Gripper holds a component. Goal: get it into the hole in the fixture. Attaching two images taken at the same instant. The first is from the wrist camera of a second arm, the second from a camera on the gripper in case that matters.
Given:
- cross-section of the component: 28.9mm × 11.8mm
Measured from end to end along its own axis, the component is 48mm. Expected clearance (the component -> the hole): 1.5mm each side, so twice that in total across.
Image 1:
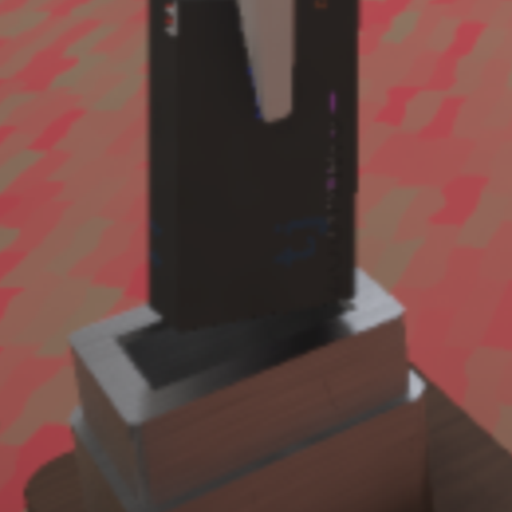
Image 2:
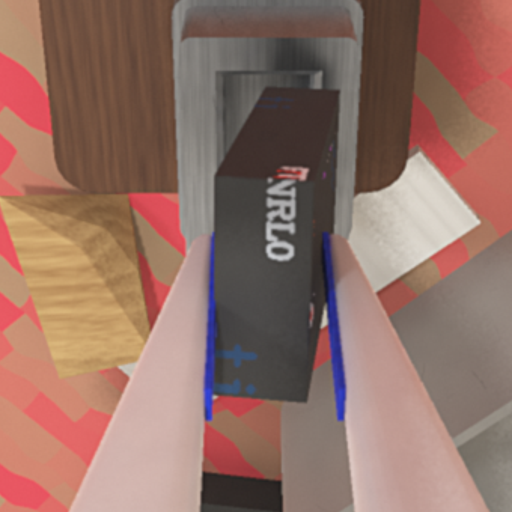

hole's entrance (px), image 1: (236, 322)
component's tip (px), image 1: (253, 303)
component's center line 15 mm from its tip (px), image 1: (254, 206)
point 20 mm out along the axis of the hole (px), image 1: (221, 208)
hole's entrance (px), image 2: (267, 165)
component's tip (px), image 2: (300, 175)
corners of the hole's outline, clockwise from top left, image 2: (222, 77), (315, 77), (309, 246), (224, 246)
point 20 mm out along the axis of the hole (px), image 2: (269, 227)
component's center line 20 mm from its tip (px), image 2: (286, 216)
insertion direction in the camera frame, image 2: [0.00, -0.49, 0.87]
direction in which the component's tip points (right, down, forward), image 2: [0.14, -0.31, 0.94]
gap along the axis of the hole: 5.6 mm
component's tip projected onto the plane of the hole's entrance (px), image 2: (298, 159)
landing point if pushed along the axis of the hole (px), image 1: (257, 335)
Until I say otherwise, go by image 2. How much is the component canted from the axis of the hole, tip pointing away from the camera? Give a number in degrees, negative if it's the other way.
12
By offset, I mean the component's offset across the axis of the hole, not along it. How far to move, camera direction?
0.9 mm away from the camera.
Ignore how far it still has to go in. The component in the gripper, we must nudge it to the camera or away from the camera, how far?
Away from the camera, 0.9 mm.
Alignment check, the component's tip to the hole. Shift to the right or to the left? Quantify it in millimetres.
left, 5.2 mm
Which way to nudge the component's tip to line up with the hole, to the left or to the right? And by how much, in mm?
left, 5.2 mm
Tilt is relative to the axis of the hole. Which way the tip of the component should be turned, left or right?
It should be turned to the left.
